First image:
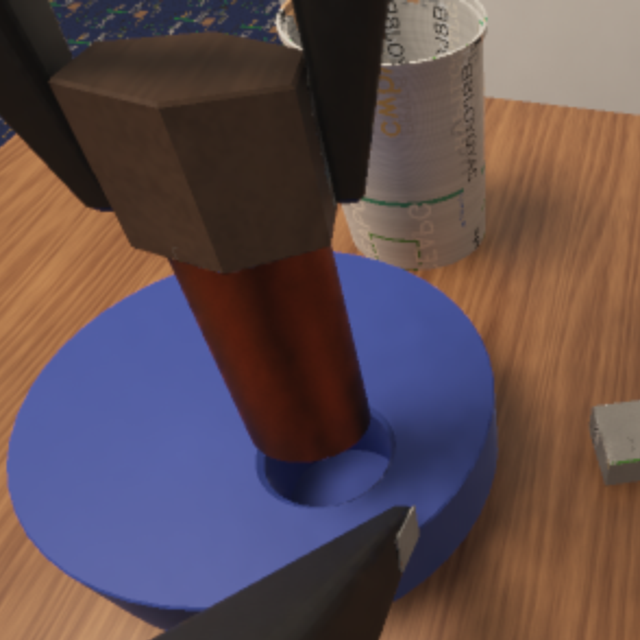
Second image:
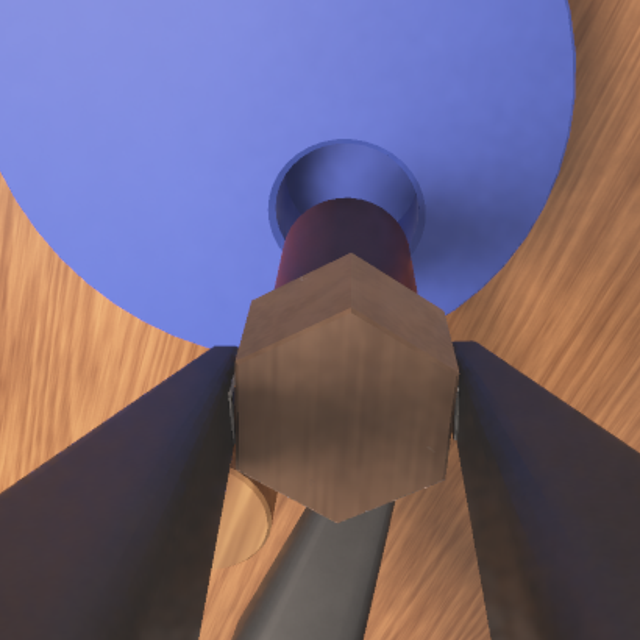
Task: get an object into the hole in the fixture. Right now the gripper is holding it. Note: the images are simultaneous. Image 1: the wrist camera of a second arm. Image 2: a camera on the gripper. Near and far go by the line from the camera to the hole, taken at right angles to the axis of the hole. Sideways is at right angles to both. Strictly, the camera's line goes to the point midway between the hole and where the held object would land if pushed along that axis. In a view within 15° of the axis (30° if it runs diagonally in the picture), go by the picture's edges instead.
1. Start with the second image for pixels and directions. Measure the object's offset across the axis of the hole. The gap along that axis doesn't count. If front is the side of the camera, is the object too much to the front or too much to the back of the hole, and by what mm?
Too much to the back, 3.3 mm.

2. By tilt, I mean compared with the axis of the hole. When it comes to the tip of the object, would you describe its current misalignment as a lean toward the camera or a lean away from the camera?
Away

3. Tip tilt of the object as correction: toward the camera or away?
As correction, the tip should be tilted 8.7° toward the camera.

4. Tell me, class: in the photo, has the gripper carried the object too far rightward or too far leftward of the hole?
It has carried it too far rightward.

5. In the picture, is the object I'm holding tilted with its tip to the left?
Yes
